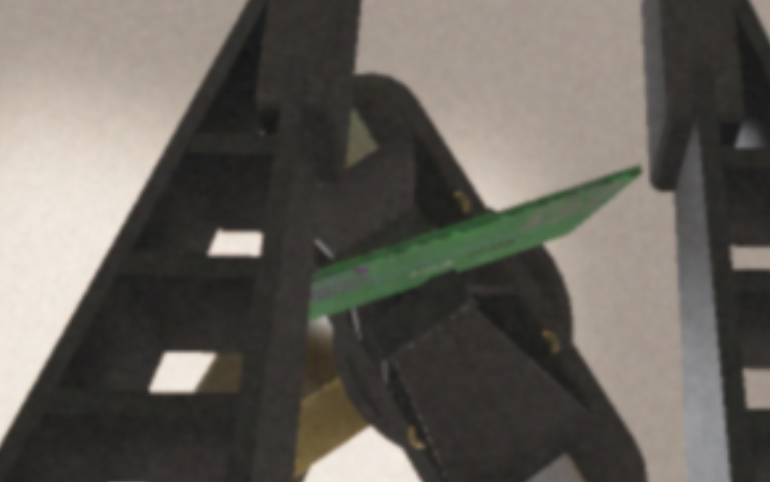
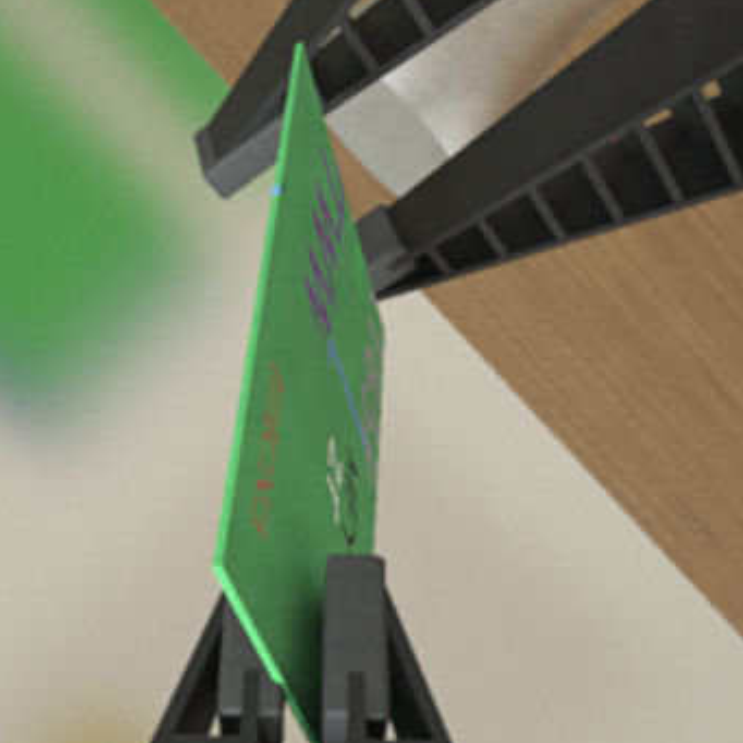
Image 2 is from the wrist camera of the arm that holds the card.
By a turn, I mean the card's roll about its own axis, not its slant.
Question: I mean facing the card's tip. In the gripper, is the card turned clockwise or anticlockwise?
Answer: clockwise
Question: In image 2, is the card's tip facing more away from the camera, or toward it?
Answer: away
